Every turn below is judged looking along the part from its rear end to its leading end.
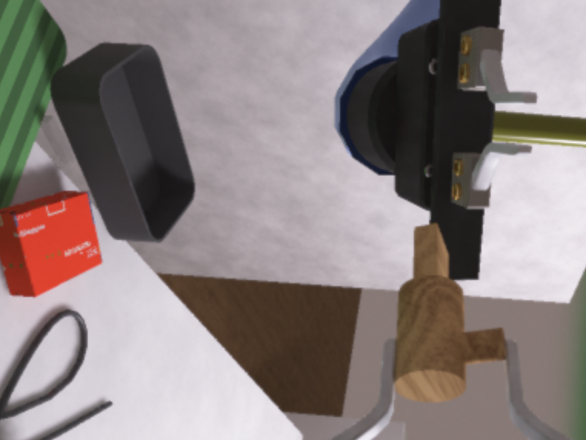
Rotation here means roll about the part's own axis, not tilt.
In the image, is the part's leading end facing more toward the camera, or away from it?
away
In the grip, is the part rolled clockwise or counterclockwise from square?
counterclockwise
